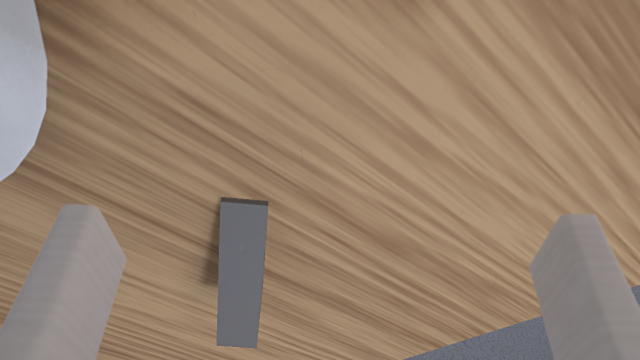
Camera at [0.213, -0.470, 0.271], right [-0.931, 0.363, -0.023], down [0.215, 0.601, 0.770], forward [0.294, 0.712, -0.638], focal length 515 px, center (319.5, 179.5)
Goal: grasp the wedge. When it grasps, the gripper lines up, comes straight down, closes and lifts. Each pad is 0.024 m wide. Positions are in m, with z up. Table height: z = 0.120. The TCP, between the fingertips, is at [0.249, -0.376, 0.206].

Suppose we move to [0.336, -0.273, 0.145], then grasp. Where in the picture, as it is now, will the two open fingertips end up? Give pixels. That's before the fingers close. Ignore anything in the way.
[140, 274] and [338, 278]

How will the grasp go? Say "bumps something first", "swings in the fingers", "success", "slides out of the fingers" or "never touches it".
never touches it

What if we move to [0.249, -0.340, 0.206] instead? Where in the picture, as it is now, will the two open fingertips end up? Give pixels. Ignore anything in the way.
[198, 302] and [550, 310]

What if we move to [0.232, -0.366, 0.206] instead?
[199, 246] and [620, 254]

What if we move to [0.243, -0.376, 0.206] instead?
[136, 230] and [573, 239]

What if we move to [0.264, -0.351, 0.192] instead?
[139, 252] and [480, 258]
